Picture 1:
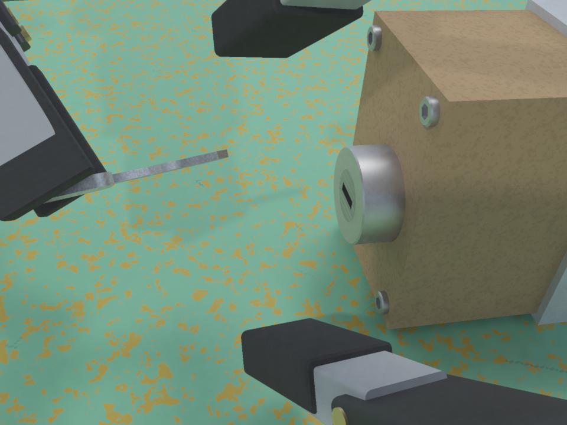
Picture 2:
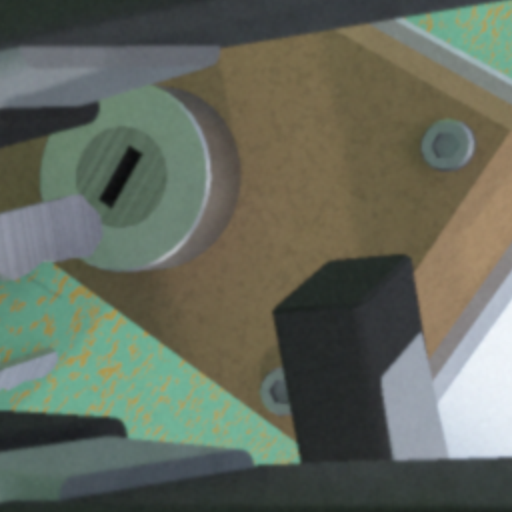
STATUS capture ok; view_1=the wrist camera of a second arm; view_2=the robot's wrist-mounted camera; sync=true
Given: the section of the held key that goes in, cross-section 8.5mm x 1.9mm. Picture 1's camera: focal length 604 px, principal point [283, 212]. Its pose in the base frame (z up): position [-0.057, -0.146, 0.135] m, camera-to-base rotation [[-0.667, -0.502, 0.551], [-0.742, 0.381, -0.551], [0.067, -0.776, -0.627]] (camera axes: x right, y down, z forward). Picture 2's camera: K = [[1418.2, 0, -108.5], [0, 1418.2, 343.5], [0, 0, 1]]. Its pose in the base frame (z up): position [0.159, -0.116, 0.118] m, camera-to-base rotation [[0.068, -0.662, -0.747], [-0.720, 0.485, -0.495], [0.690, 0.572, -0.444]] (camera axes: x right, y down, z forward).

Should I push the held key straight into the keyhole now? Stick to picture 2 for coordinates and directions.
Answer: Not yet. Tilt the held key's back end 9° toward the top of the picture and 9° toward the viewer, pivoting on its tip. Roll it 38° clockwise, as seen from its back end. Shift the held key 6.4 mm toward the top of the picture and 13.4 mm away from the viewer. Then push it straight in.
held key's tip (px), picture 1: [226, 153]
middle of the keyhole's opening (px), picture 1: [347, 195]
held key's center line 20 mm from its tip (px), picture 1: [147, 171]
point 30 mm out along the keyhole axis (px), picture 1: [238, 202]
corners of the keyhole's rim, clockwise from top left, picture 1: [343, 181], [352, 202], [351, 209], [342, 189]
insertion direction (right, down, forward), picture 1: [0.98, -0.07, 0.19]
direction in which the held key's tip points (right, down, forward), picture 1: [0.91, -0.25, 0.32]
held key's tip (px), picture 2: [95, 226]
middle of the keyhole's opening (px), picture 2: [120, 177]
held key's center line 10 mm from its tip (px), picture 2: [42, 241]
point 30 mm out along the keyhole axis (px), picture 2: [12, 173]
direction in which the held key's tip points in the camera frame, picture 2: [0.70, -0.23, 0.68]
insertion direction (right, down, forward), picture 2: [0.58, -0.08, 0.81]
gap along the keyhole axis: 33.1 mm
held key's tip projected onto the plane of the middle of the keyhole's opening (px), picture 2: [207, 223]
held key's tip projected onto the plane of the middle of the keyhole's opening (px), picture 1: [353, 147]

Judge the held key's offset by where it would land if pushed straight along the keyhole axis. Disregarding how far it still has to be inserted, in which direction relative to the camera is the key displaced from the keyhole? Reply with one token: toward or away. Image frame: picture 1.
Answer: toward

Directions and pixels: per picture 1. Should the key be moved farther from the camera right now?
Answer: Yes
